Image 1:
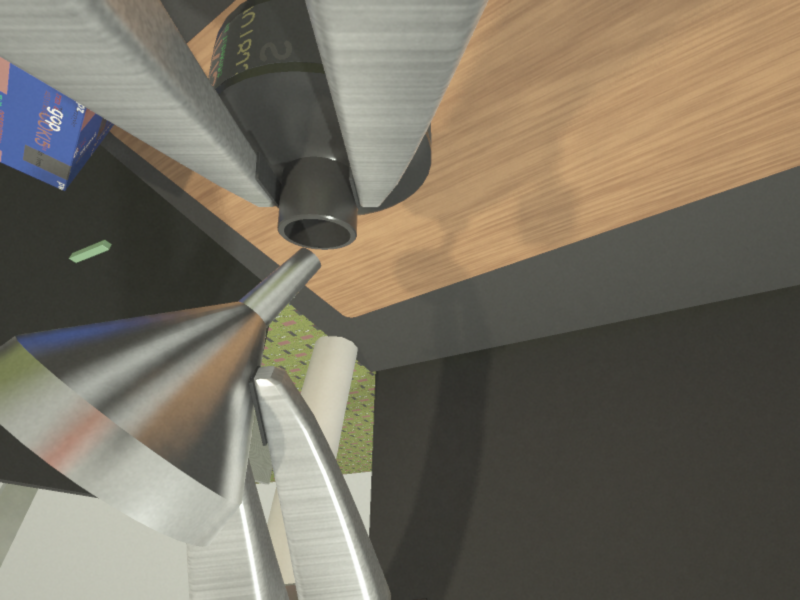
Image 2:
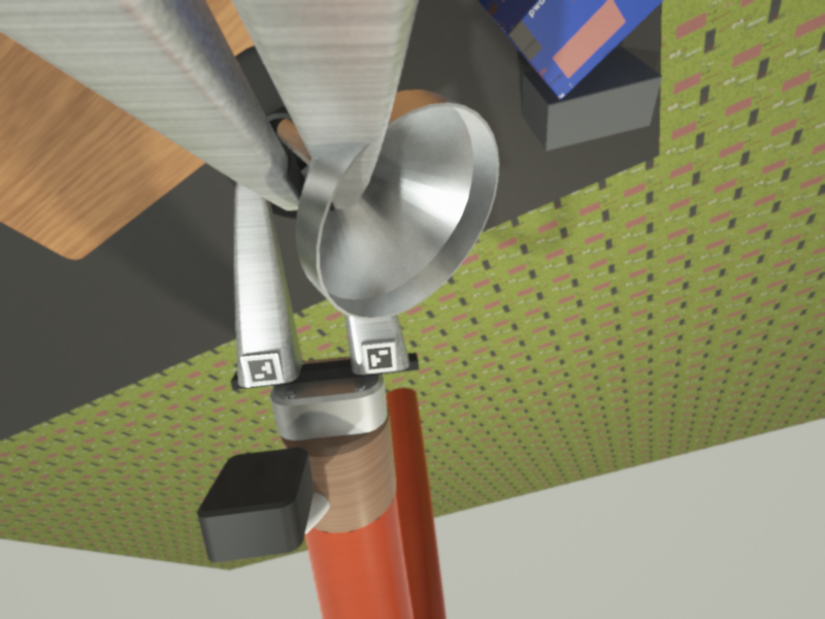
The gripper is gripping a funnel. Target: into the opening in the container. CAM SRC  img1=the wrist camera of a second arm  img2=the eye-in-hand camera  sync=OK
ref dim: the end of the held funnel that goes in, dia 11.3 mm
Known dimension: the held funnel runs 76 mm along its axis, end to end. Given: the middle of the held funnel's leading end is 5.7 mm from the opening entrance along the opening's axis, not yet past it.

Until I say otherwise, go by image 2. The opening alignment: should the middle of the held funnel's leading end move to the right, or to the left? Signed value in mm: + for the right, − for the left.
-3.0

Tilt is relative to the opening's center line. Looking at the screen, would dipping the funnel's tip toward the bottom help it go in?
Yes

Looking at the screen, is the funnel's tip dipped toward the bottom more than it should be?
No

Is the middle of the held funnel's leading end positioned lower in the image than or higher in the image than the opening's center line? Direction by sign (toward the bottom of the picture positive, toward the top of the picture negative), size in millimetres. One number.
-6.3

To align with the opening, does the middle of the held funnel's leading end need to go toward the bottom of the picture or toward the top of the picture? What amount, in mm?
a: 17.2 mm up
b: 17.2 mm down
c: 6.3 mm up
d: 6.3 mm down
d
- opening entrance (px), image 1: (317, 234)
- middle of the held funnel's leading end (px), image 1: (310, 258)
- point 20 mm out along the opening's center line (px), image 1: (314, 294)
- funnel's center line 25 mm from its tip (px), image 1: (256, 311)
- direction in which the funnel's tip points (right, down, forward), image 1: [0.54, -0.69, 0.49]
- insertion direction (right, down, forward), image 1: [0.00, -0.96, 0.27]
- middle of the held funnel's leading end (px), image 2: (288, 131)
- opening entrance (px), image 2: (285, 147)
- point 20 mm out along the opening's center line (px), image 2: (276, 155)
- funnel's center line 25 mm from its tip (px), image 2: (323, 157)
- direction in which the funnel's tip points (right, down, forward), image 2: [-0.64, -0.58, 0.51]
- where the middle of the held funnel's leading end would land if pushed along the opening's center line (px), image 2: (290, 129)
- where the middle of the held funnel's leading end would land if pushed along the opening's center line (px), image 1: (311, 242)
